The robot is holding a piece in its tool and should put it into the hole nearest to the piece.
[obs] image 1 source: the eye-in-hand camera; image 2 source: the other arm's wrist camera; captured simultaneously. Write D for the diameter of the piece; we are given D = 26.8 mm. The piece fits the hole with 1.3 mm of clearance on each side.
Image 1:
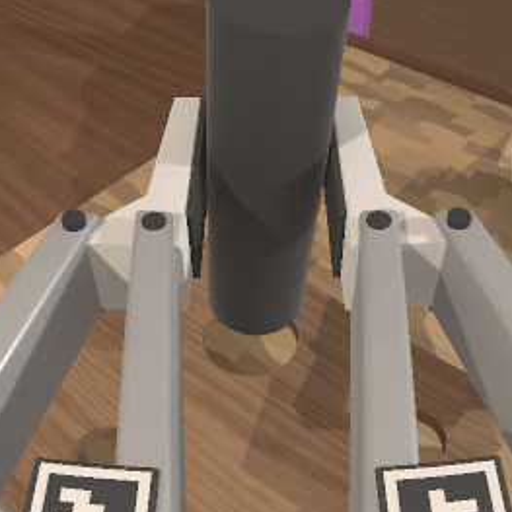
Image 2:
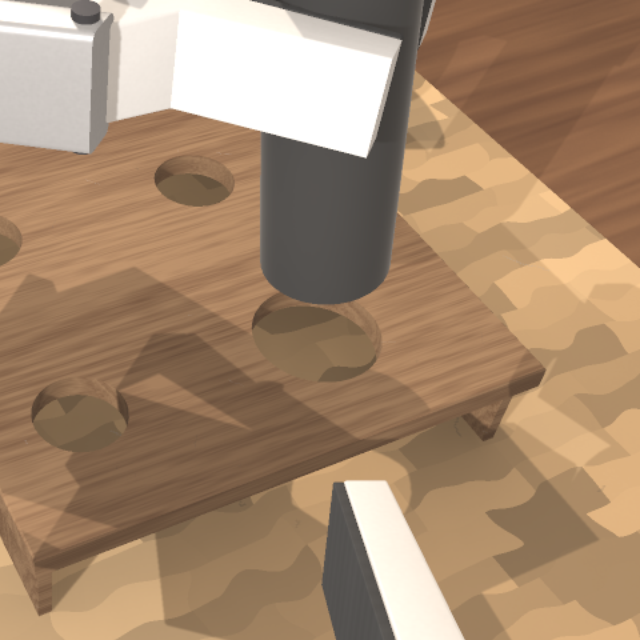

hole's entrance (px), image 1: (250, 337)
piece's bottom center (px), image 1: (255, 294)
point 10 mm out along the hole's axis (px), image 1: (249, 317)
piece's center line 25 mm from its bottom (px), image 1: (259, 242)
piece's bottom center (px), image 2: (324, 258)
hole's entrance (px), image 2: (316, 333)
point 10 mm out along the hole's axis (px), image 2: (324, 301)
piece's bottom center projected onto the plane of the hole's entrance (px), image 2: (305, 335)
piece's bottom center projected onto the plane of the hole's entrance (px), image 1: (256, 342)
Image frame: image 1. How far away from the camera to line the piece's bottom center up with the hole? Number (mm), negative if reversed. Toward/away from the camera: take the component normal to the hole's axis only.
+2.1
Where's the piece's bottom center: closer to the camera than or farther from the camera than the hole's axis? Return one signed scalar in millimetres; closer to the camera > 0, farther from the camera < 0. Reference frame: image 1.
+2.1
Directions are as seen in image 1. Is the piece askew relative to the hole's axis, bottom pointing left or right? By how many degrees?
3° left
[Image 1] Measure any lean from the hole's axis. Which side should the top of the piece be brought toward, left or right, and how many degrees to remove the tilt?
Left, 3°
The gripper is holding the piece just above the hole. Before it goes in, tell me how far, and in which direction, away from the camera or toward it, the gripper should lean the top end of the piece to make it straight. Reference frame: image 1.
7 degrees, away from the camera
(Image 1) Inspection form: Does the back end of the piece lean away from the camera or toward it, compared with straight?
The back end leans 7° toward the camera.
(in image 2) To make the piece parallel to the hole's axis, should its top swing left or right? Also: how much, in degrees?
7° right
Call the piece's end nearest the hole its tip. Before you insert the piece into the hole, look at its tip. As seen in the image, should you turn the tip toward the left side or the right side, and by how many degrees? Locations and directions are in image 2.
The left side, 7 degrees
